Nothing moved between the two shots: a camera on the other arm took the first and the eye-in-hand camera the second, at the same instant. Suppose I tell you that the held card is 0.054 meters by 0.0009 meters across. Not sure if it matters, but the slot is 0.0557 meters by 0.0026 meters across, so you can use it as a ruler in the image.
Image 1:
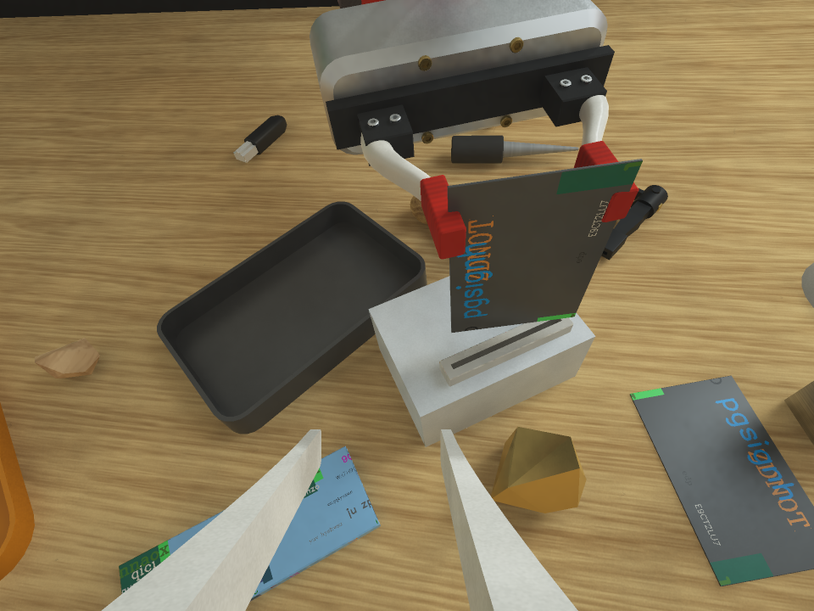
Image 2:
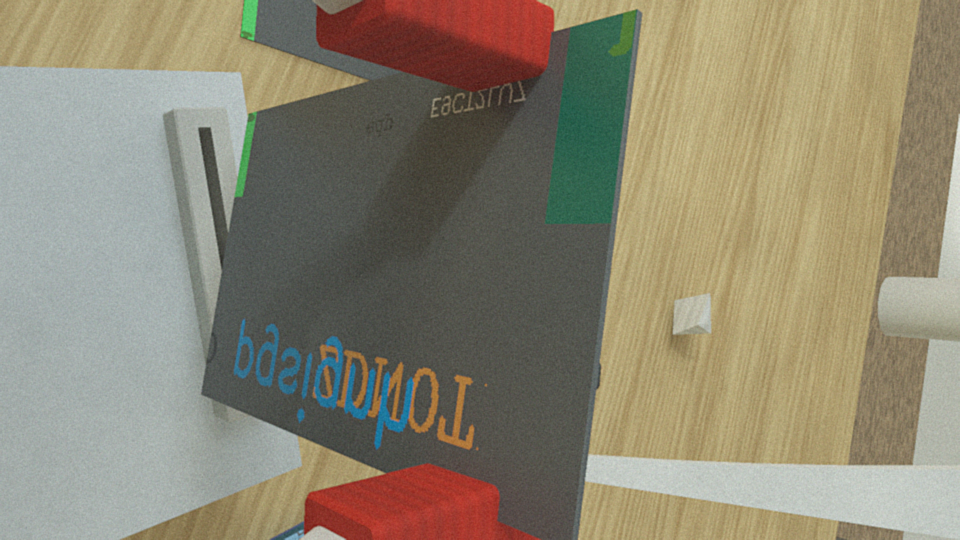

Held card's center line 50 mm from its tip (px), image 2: (386, 260)
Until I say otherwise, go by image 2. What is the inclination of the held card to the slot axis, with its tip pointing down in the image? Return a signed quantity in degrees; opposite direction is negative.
-1
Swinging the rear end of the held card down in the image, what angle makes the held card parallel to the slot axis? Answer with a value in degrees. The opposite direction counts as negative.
-1
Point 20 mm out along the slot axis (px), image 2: (270, 267)
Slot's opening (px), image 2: (227, 266)
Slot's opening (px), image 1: (507, 342)
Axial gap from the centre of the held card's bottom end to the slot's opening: 0.85 cm
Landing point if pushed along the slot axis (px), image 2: (210, 252)
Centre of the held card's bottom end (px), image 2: (226, 252)
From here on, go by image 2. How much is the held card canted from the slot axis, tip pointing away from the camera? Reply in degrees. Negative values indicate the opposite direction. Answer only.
-3
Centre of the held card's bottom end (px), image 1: (512, 324)
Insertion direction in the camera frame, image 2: [-0.67, -0.02, 0.74]
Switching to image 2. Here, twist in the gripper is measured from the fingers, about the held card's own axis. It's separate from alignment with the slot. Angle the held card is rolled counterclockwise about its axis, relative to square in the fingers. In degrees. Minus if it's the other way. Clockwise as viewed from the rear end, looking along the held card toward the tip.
-8
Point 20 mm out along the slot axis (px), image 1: (512, 318)
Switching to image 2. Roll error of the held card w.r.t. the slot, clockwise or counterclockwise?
Clockwise
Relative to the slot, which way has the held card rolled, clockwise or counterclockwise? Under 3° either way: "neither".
Clockwise
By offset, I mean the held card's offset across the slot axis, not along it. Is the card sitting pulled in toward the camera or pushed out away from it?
Pulled in toward the camera, 3.5 mm.
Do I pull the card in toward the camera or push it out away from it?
Push it out away from the camera, 3.5 mm.
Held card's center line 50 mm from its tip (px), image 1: (527, 253)
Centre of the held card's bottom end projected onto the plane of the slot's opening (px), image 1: (510, 334)
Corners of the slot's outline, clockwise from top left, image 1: (450, 364), (558, 316), (562, 320), (453, 369)
